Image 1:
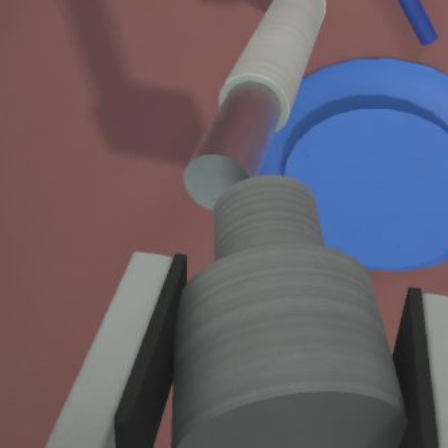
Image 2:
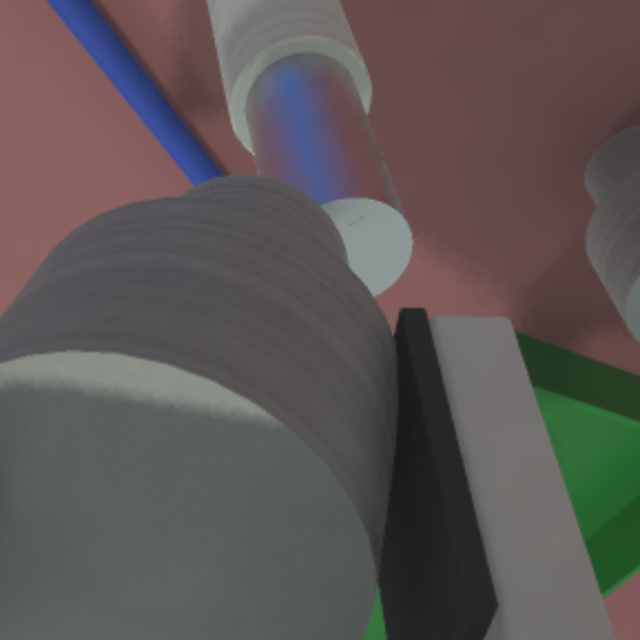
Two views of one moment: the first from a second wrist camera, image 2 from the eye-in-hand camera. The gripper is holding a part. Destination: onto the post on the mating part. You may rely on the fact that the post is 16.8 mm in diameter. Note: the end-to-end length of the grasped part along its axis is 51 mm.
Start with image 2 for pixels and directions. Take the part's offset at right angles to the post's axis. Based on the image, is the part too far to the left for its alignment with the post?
Yes
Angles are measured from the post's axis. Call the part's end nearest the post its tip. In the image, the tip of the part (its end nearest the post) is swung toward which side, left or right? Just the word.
right
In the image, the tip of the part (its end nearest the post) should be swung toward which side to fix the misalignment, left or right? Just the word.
left
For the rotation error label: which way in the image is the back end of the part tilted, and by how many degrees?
Left, 15°
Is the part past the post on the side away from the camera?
No
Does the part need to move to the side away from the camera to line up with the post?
Yes
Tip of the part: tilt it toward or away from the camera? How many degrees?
Toward, 14°
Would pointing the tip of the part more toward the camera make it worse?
No
